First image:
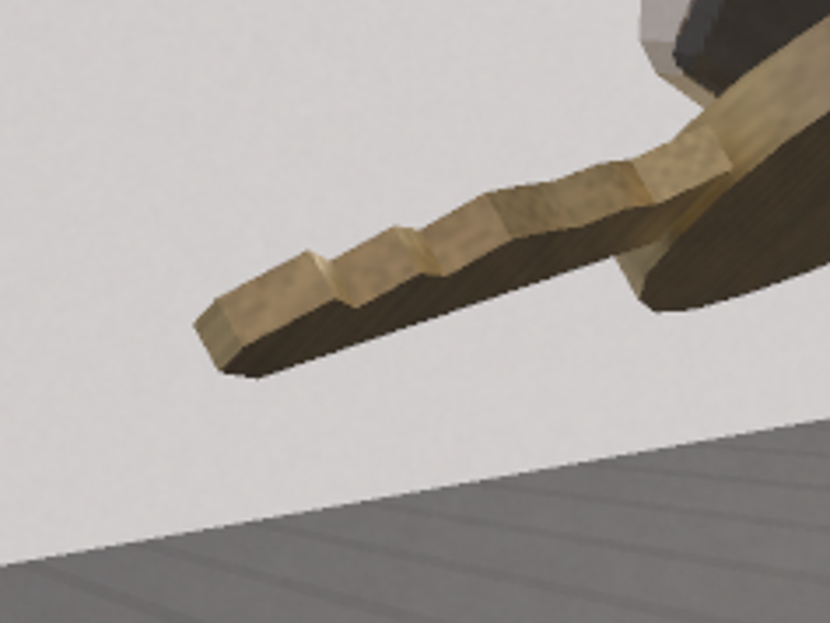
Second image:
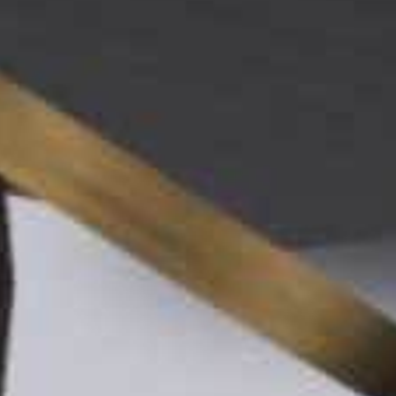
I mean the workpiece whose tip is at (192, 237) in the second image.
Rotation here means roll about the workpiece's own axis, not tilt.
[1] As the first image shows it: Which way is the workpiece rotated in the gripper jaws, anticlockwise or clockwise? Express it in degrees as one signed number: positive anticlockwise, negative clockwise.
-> 31.2

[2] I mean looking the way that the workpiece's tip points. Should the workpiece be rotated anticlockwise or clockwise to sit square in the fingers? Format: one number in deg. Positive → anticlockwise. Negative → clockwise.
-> 31.2

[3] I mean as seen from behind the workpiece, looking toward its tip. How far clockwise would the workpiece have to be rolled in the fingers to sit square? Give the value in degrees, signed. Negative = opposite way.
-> -31.2

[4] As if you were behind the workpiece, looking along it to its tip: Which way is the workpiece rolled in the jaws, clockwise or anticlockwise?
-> clockwise

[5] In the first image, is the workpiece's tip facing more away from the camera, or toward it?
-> toward
